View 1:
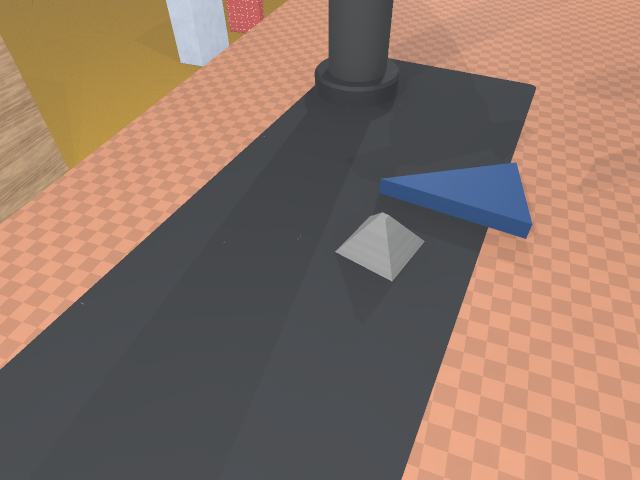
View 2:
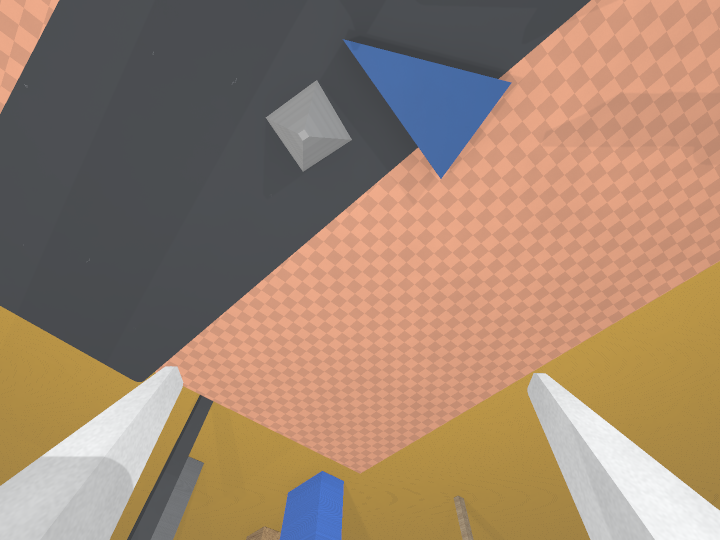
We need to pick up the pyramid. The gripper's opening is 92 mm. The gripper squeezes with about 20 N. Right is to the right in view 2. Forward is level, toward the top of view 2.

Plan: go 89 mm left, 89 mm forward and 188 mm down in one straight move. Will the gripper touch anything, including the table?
No
